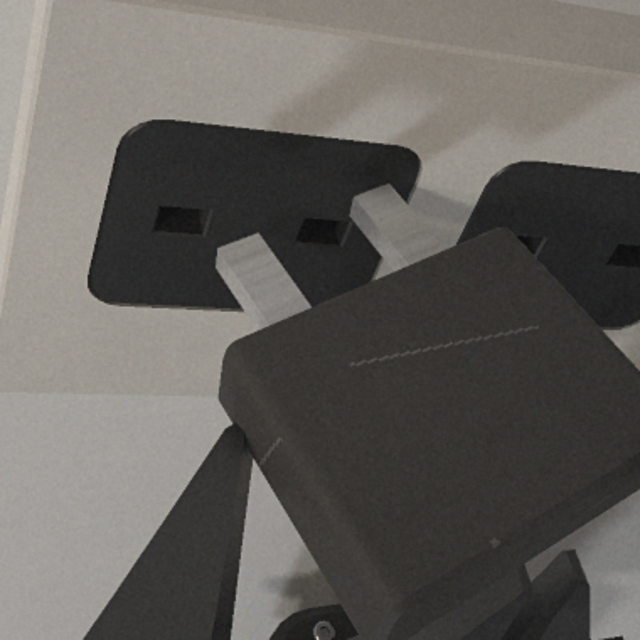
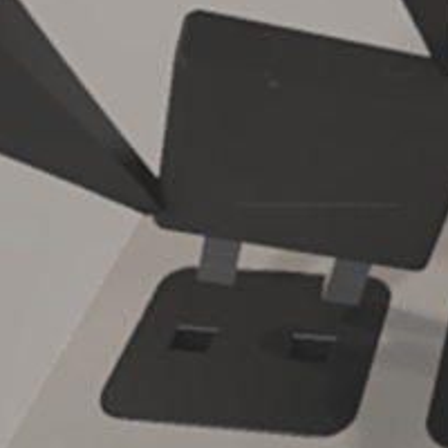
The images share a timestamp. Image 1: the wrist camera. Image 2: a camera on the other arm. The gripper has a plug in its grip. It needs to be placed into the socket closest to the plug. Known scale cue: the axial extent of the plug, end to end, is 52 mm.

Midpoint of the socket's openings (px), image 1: [254, 228]
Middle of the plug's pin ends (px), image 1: [303, 221]
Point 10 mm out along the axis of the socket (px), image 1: [265, 276]
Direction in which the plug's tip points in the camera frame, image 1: [-0.53, -0.63, 0.57]
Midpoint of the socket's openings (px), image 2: [250, 343]
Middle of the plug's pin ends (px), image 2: [278, 285]
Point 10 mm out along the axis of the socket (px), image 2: [238, 303]
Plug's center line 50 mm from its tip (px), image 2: [336, 73]
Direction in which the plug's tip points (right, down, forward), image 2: [-0.26, 0.69, 0.67]
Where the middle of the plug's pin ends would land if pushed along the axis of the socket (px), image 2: [285, 311]
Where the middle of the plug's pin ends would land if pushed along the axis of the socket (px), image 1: [295, 190]

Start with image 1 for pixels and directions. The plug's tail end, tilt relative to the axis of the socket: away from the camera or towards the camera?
Away

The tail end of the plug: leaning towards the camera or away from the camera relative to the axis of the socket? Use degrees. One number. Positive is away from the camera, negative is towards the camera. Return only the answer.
11

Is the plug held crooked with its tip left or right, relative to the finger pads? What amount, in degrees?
Left, 36°

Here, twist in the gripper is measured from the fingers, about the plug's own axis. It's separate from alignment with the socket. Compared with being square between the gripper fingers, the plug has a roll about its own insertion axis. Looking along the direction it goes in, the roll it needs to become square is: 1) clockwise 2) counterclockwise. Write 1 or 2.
2

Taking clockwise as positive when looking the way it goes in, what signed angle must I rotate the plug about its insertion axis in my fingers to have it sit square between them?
-16°

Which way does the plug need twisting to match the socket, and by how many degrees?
Clockwise, 12°

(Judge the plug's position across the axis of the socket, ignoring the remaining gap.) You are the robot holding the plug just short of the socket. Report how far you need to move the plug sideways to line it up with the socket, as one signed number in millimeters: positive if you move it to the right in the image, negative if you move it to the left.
-7.2 mm

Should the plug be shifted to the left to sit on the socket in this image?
Yes

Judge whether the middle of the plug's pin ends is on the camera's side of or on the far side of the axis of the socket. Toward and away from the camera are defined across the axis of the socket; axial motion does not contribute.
Camera's side

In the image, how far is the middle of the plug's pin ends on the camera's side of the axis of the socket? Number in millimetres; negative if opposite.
5.4

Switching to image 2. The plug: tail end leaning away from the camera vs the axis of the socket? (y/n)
No

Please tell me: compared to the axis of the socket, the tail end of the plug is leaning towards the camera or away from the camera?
Towards

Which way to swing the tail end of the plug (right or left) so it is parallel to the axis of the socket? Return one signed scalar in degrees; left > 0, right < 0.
18
